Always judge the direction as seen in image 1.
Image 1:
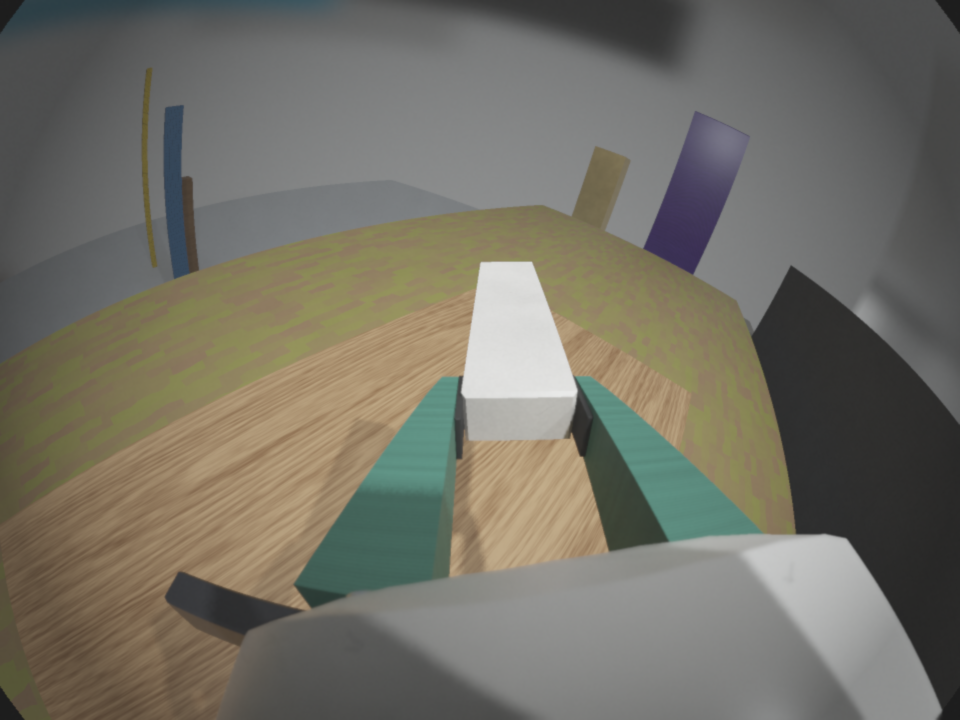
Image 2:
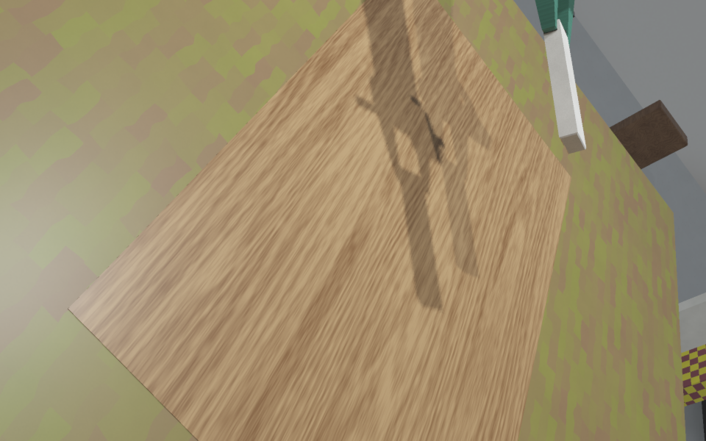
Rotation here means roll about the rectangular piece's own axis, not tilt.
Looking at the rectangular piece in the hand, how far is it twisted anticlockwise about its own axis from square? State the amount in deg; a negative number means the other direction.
2.2

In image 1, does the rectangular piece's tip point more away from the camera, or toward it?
away
